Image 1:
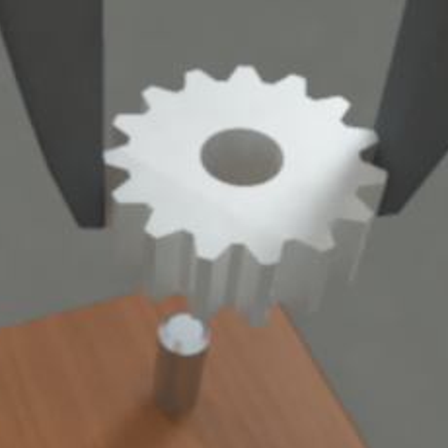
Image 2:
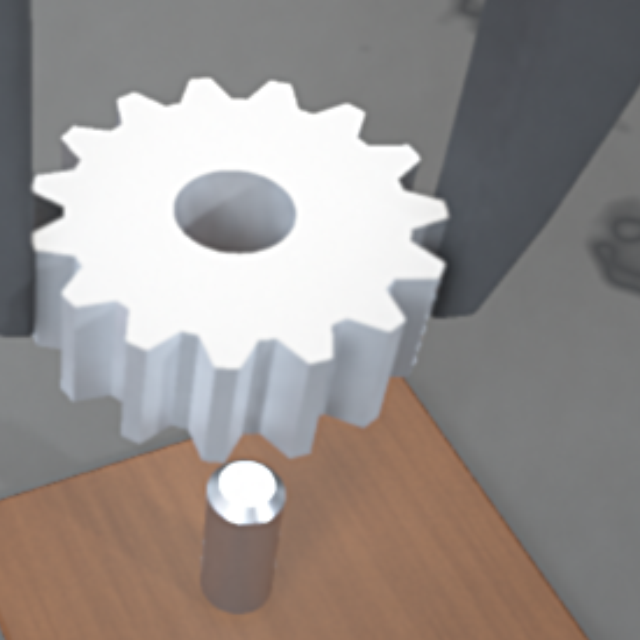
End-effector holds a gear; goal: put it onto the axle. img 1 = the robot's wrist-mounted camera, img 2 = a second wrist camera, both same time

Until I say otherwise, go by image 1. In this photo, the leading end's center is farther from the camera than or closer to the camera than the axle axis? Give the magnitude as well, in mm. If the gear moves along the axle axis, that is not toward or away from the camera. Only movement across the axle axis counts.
closer, 0.2 mm
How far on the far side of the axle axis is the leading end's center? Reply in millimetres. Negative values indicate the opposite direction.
-0.2
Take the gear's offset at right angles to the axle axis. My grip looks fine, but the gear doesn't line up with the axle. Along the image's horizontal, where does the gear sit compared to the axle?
To the right of it.
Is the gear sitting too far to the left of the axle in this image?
No
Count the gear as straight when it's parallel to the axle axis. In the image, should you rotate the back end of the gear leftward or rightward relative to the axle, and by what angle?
Rightward, 2°
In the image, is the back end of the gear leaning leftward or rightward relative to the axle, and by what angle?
Leftward, 2°
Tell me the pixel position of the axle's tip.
[185, 328]
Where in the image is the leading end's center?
[232, 221]
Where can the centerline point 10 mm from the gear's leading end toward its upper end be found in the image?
[239, 174]
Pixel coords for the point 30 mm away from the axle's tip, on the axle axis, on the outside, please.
[203, 211]
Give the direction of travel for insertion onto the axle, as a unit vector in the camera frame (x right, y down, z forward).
[0.05, 0.65, 0.76]
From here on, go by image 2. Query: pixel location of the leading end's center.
[221, 308]
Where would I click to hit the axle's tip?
[246, 484]
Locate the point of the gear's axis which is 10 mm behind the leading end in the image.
[230, 238]
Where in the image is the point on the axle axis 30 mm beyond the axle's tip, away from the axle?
[266, 308]
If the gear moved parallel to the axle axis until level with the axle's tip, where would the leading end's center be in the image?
[208, 476]
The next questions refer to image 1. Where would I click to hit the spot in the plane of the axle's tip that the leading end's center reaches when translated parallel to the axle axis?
[210, 334]
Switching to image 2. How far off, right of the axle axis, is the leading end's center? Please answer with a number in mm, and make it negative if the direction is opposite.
-4.3
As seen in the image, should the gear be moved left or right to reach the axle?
Right
